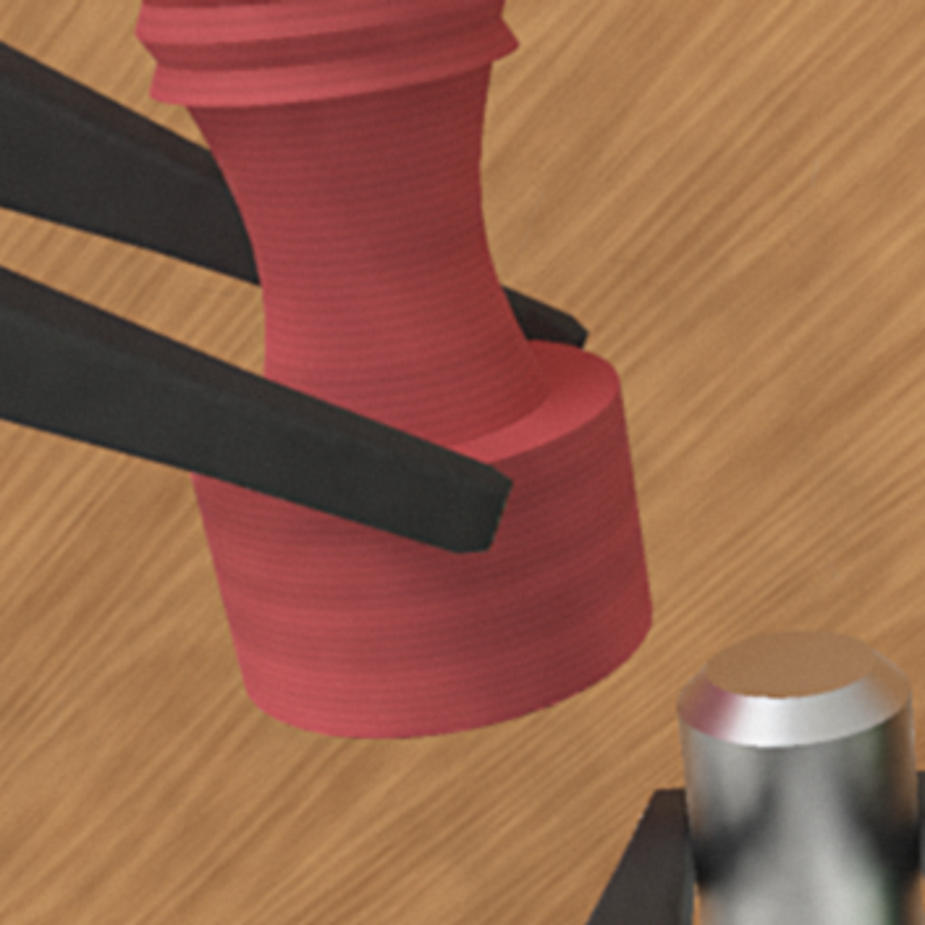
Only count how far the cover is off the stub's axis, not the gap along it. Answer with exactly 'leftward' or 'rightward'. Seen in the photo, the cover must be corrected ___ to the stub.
rightward

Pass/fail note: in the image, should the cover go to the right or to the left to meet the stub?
To the right

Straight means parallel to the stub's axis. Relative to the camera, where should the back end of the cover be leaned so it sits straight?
Away from the camera

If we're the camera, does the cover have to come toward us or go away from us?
toward us
